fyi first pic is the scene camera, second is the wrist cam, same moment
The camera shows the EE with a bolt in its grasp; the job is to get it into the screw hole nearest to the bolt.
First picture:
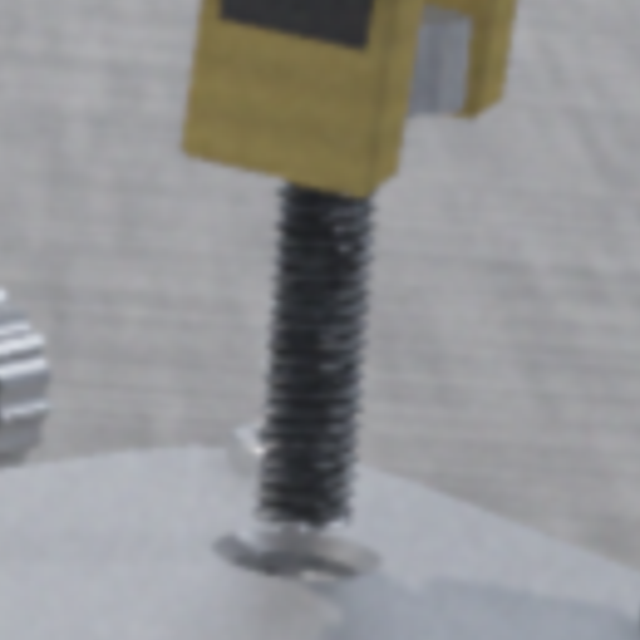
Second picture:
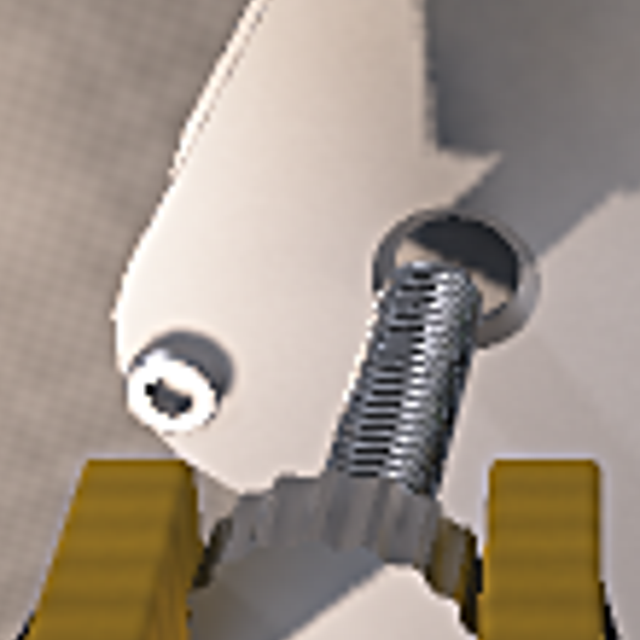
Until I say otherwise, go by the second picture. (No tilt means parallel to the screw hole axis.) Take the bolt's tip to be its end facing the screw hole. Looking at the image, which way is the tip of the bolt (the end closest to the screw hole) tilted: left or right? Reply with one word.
right

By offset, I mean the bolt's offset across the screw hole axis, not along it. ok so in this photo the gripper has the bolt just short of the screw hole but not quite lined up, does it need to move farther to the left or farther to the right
farther to the right

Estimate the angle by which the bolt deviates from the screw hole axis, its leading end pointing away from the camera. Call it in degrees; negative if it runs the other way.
-3

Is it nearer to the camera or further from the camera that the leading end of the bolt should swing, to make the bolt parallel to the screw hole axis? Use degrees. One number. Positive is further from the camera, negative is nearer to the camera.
3

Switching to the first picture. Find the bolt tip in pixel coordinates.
(301, 519)

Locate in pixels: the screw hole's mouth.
(297, 554)

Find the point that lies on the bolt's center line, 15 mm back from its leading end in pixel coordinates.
(322, 258)

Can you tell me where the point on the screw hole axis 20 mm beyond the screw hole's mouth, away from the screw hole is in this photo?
(335, 209)

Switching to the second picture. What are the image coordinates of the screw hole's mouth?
(455, 280)

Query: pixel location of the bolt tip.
(432, 300)

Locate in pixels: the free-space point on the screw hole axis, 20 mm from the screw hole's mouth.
(416, 490)

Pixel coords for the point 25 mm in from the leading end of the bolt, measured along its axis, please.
(348, 597)

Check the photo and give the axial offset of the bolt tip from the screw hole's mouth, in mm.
1.7 mm

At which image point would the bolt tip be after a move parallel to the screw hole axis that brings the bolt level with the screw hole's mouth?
(436, 284)

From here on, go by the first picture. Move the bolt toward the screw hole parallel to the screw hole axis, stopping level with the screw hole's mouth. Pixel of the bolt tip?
(298, 548)

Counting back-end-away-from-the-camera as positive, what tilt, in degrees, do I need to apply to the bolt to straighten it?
-4 degrees

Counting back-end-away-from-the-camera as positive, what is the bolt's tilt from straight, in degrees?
4 degrees
